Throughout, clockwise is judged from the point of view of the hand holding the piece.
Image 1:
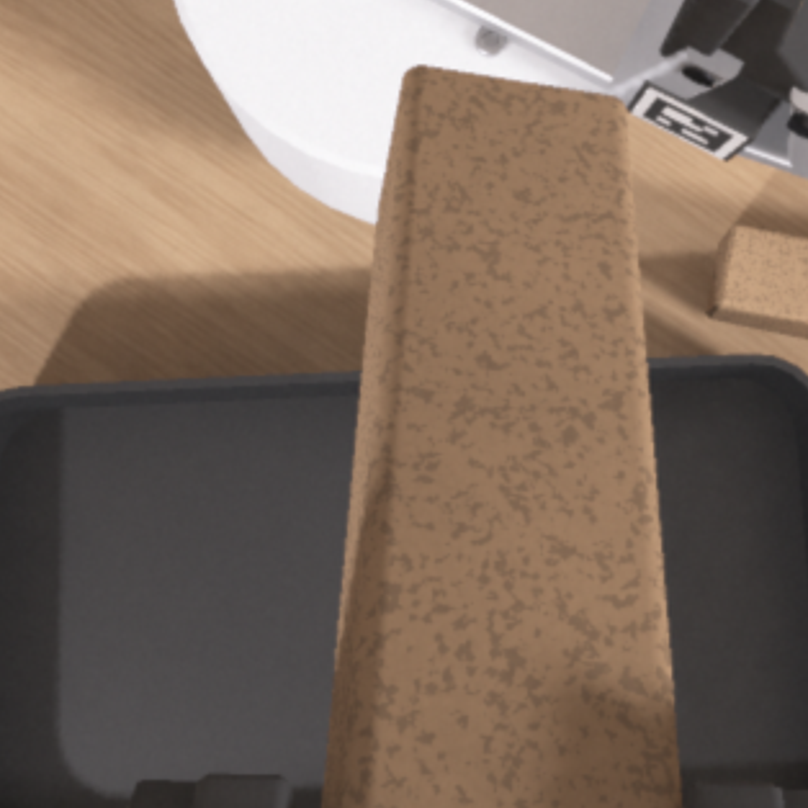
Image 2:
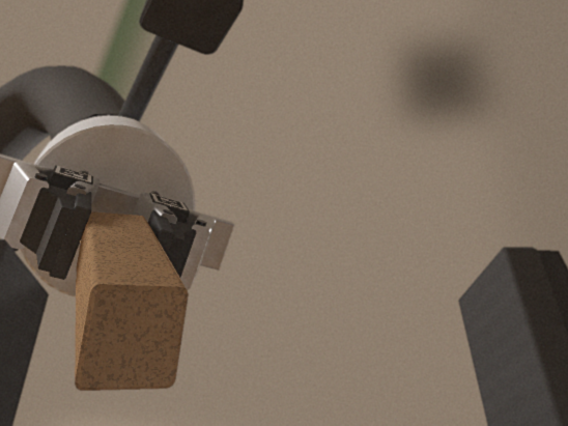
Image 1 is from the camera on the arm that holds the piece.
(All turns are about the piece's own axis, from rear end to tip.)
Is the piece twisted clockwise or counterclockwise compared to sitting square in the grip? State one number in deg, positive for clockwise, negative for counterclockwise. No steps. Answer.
+11
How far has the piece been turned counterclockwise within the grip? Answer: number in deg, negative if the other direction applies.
-11
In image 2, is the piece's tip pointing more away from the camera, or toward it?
toward
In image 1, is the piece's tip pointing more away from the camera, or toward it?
away
